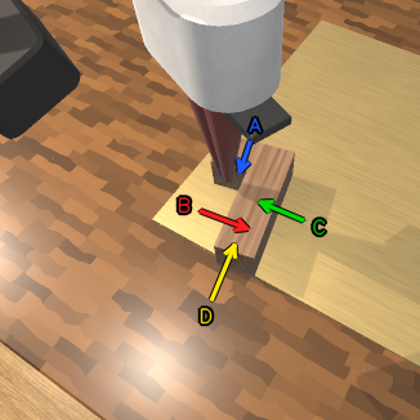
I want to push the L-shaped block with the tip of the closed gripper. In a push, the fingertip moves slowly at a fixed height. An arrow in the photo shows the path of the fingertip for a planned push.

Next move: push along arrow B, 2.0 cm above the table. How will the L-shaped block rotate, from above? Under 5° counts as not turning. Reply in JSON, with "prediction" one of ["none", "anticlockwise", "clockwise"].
{"prediction": "anticlockwise"}

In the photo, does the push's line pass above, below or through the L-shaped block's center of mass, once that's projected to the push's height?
Below it

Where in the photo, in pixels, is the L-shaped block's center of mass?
(252, 196)

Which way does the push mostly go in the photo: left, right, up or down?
right

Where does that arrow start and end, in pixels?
From (200, 211) to (247, 228)
